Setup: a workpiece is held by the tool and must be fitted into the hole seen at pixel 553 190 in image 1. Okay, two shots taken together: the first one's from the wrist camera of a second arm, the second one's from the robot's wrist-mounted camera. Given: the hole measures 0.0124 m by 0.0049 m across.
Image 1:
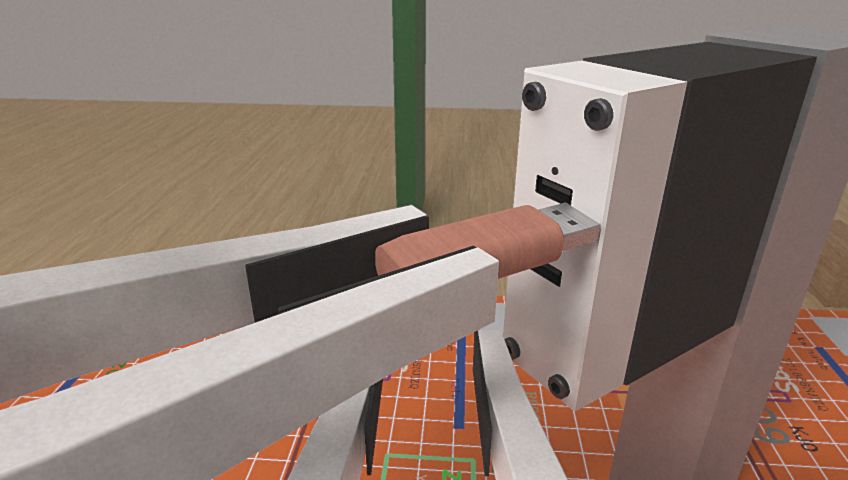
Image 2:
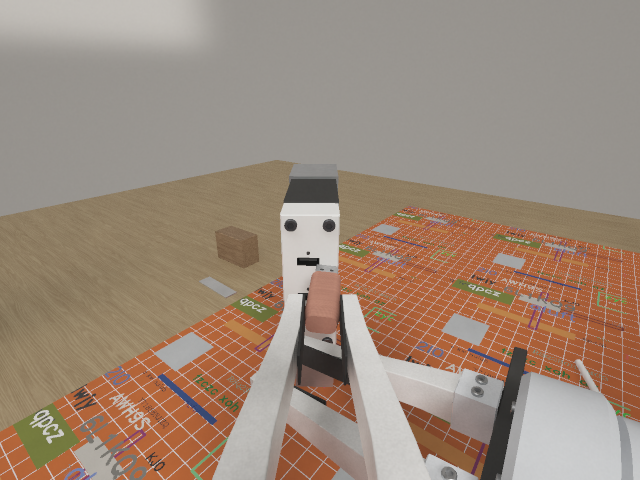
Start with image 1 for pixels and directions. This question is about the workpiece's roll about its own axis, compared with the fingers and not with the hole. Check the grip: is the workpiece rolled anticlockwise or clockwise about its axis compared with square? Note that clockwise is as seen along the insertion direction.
Clockwise

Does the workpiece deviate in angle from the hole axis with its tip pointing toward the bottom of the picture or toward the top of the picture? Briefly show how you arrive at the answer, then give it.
Tip at (581, 221)
20 mm back along its center line: (513, 239)
If it were straight, that would be at (516, 242)
The difference has a component of 3.1 px toward the top of the picture
At about 4.57 px/mm, that's 3.1 / 4.57 = 0.7 mm
Its tail end leans asin(0.7 / 20) = 2° that way, so its tip points toward the bottom of the picture
Final answer: Down

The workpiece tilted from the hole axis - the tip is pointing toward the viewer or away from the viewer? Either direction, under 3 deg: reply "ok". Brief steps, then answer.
If it were straight, the workpiece would be seen about 46° from end-on
It's seen about 48° from end-on
Its tail end leans 48 - 46 = 2° away from the viewer, so its tip points toward the viewer
Final answer: ok

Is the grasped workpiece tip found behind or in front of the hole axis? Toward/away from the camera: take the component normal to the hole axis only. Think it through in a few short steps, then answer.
Image 1: tip at (581, 221), hole at (553, 190)
Image 2: tip at (327, 268), hole at (308, 261)
Let g be the gap along the axis, d the offset away from image 1's camera, and s the offset downward in image 1
s ≈ 8.9 mm
In image 1 it looks -4.3 mm out along the axis: 0.73 g + 0.68 d - 0.03 s = -4.3
In image 2 it looks 10.6 mm across the axis (right is positive): -0.79 d + 0.61 s = 10.6
Solving: g = 0.6 mm, d = -6.5 mm
Final answer: In front

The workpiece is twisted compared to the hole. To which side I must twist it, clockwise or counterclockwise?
Counterclockwise

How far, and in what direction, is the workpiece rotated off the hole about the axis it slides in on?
5 degrees clockwise
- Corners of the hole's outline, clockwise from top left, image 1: (536, 174), (573, 189), (570, 208), (534, 192)
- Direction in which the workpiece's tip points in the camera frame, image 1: [0.87, -0.22, 0.44]
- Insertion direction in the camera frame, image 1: [0.84, -0.25, 0.49]
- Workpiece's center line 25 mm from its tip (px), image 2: (324, 292)
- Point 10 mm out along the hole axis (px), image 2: (307, 270)
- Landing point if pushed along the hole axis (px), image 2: (327, 268)
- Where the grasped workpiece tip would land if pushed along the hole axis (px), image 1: (582, 220)

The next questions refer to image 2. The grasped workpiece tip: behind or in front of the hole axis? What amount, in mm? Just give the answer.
Behind, 3.7 mm

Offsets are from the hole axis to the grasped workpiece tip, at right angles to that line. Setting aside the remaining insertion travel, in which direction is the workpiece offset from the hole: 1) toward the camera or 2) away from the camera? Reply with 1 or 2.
2
